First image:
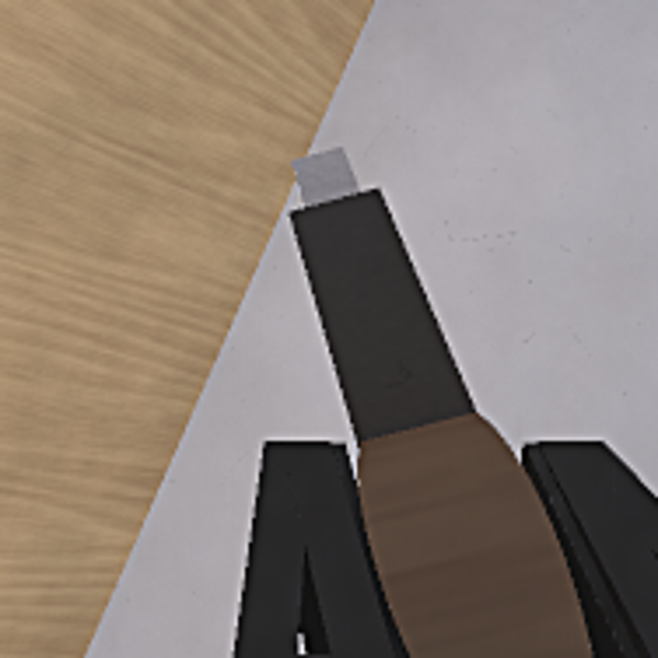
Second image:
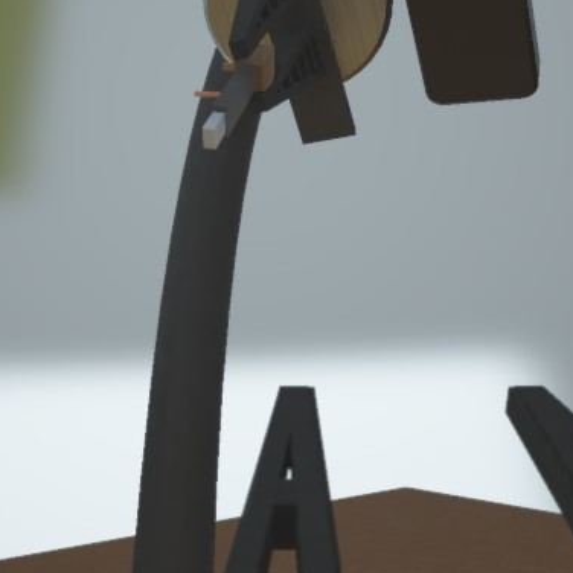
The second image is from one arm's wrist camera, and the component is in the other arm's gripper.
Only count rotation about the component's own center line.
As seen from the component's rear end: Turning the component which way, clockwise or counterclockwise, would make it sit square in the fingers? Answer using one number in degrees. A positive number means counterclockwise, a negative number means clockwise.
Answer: -17

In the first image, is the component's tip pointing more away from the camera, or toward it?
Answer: away

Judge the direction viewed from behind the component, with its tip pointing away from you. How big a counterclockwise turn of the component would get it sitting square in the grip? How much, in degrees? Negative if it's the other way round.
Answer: -17

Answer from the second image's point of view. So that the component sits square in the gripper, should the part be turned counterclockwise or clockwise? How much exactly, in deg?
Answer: counterclockwise, 17 degrees

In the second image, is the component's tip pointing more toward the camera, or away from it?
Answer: toward

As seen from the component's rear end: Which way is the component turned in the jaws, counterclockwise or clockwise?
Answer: counterclockwise
